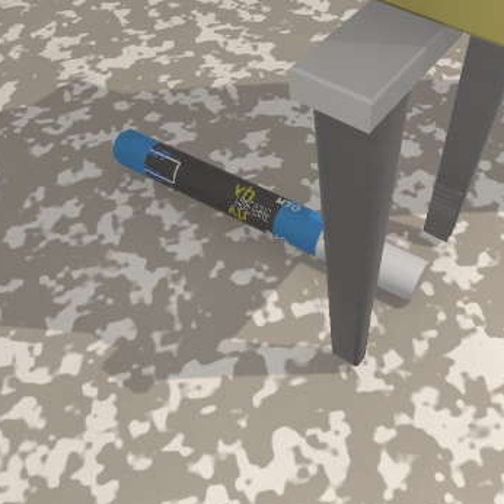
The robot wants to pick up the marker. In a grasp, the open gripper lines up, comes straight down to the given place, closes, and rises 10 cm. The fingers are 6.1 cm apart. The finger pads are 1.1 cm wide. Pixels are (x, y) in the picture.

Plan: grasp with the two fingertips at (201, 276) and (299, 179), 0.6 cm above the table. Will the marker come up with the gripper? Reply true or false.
true
